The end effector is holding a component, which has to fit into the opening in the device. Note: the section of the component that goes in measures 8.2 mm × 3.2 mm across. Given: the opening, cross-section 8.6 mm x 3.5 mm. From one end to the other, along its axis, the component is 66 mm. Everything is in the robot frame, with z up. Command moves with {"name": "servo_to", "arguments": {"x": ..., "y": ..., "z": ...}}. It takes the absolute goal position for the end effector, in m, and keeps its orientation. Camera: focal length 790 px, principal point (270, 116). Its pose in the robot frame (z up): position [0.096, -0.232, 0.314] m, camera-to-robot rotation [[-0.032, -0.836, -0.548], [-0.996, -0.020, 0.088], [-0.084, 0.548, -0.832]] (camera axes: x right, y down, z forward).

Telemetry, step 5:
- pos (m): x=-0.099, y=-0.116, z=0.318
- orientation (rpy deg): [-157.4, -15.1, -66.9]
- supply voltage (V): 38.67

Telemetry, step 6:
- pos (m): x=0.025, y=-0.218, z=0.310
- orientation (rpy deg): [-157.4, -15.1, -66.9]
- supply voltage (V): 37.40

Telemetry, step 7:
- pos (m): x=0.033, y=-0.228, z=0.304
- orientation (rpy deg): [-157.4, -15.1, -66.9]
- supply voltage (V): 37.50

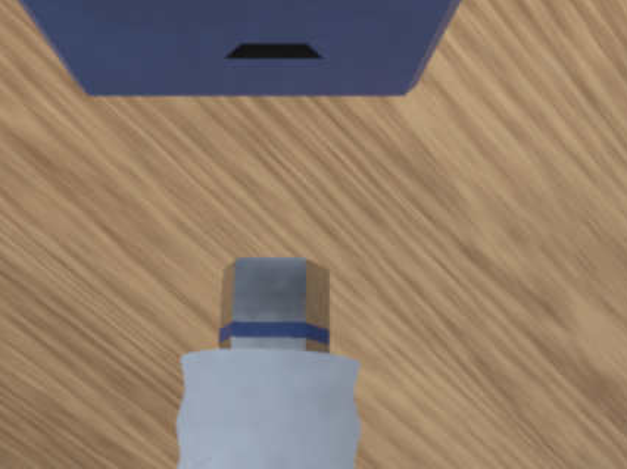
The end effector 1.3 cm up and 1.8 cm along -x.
{"name": "servo_to", "arguments": {"x": 0.015, "y": -0.228, "z": 0.317}}
